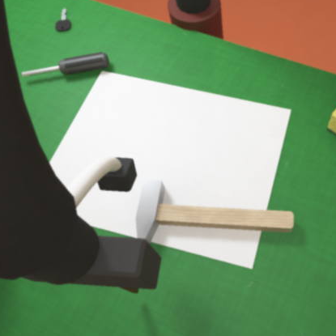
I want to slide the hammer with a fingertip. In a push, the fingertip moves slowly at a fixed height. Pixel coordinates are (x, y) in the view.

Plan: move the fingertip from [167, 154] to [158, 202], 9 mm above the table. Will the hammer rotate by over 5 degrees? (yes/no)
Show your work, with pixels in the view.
In the view, it goes mostly down.
The center of mass is at [157, 211].
The push's line passes through the center of mass.
Pushing down, through the center of mass, slides it with almost no turn.
Answer: no
